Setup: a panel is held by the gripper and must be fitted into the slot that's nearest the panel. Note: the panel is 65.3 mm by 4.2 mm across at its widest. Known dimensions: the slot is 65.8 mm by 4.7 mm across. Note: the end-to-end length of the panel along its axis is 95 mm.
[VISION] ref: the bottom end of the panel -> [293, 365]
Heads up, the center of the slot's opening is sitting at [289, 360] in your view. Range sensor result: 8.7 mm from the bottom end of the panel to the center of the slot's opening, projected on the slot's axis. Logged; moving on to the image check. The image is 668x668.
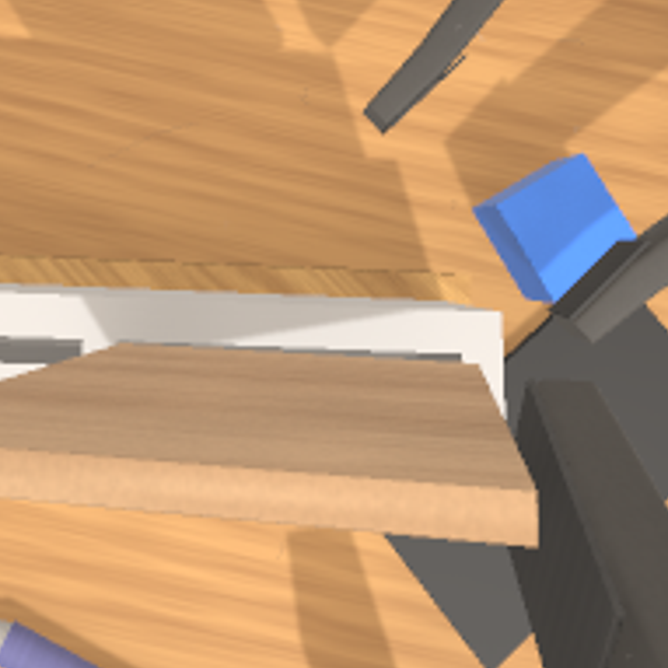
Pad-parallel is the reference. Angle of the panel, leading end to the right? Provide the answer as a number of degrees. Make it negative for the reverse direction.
13
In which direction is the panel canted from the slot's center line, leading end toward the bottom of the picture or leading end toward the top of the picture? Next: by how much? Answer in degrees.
0°
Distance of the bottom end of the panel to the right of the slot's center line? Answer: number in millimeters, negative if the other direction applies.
0
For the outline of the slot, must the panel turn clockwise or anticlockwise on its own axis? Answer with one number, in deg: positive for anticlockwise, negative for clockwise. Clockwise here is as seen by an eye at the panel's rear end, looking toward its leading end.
0
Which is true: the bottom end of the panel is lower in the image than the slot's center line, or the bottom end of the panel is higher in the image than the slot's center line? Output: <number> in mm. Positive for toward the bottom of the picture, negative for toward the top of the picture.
0
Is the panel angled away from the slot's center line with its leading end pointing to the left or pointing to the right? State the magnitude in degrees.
right, 13°
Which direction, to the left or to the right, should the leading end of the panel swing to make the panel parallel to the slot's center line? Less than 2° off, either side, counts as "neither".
left
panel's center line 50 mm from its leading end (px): [244, 407]
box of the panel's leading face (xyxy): [120, 342, 479, 389]
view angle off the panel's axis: 10°
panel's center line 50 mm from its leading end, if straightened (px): [329, 407]
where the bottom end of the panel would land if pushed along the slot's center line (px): [289, 360]
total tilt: 13°
